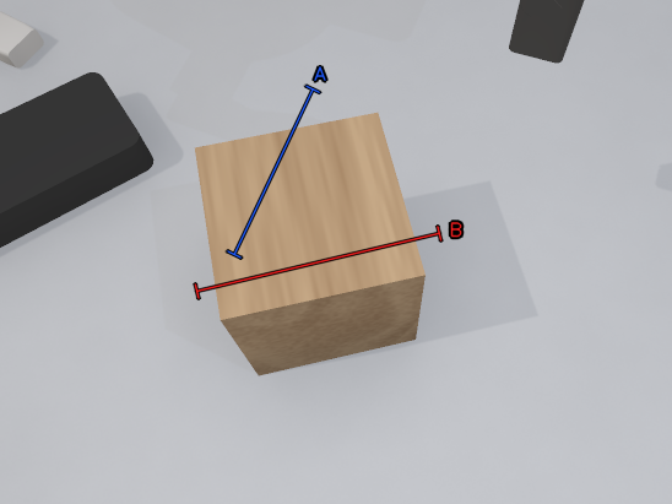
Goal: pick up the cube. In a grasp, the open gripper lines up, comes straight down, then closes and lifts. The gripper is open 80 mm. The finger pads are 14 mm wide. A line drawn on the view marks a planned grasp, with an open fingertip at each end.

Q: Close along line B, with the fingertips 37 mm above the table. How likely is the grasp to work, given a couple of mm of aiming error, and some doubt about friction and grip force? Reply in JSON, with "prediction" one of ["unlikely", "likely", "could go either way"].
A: {"prediction": "likely"}
